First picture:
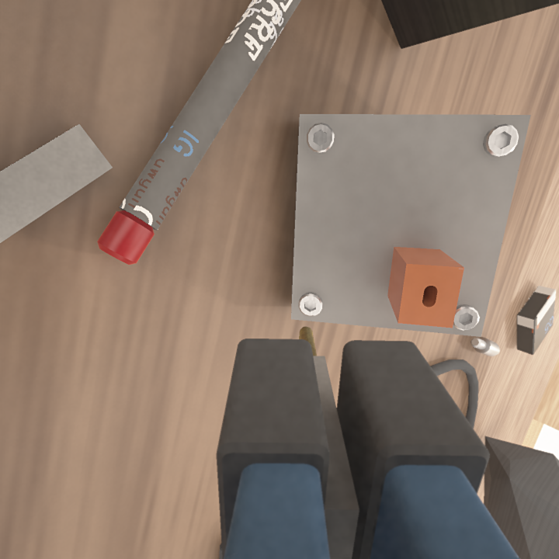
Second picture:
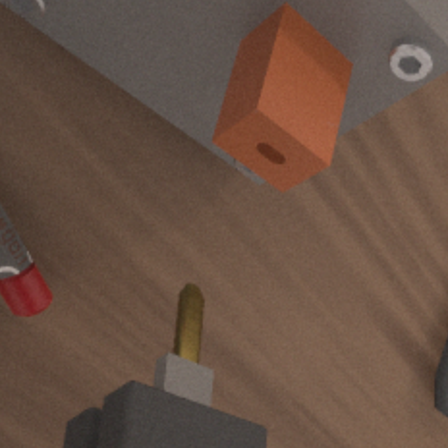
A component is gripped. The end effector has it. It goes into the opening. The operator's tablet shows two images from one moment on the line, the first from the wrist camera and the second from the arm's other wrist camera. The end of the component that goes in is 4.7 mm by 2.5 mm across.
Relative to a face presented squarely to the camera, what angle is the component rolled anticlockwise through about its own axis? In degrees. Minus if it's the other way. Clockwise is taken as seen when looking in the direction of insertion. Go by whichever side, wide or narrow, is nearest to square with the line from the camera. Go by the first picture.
-10
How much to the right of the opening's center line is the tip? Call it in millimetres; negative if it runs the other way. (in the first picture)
-25.9
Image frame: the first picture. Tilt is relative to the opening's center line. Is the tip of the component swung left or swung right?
It's swung left.
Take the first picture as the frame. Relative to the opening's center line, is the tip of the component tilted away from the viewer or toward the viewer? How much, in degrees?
7° toward
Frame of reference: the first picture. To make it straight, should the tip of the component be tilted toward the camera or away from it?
The tip should be tilted 7° away from the camera.
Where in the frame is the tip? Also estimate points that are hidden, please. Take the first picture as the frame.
(304, 331)
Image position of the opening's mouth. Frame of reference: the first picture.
(429, 296)
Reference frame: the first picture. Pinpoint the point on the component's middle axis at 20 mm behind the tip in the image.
(314, 399)
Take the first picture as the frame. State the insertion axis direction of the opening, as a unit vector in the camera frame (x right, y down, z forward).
[0.17, -0.30, 0.94]
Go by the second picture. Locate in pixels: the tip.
(193, 286)
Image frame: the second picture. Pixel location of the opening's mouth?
(270, 153)
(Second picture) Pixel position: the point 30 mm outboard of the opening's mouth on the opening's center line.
(223, 335)
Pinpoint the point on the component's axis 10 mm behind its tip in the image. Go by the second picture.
(188, 337)
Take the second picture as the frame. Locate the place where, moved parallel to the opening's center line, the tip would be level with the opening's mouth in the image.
(209, 228)
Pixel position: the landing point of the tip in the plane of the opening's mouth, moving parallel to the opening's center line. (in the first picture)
(309, 310)
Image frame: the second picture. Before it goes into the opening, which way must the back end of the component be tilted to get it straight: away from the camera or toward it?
The back end must be tilted 7° away from the camera.
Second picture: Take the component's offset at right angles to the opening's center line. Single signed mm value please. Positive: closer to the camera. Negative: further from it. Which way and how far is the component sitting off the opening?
-25.2
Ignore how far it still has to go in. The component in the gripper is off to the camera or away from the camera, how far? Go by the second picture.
Away from the camera, 25.2 mm.
